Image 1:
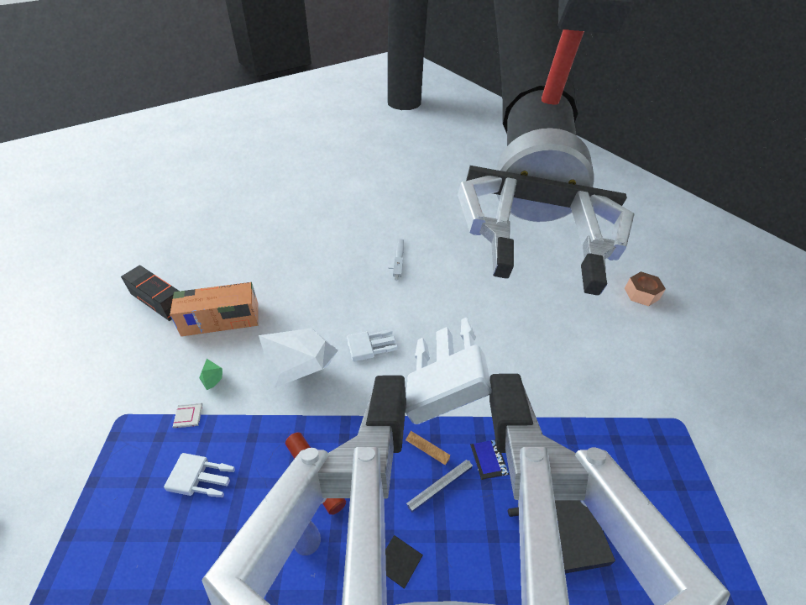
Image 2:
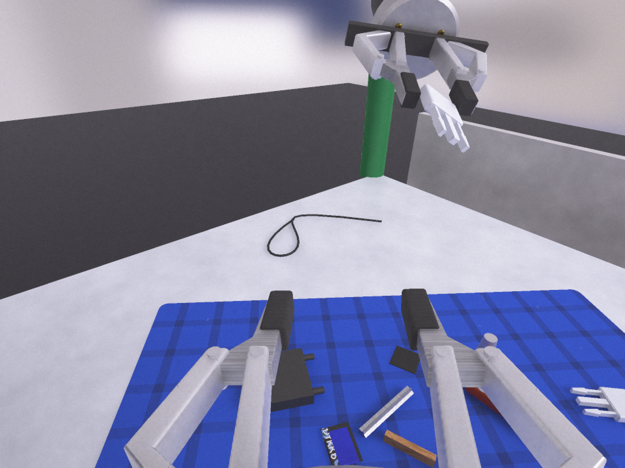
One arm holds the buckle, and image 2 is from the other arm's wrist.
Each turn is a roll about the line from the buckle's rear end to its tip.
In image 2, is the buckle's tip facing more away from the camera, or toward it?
toward
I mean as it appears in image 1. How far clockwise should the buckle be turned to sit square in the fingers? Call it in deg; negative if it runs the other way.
26
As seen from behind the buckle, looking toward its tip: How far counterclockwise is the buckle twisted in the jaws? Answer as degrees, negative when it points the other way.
26
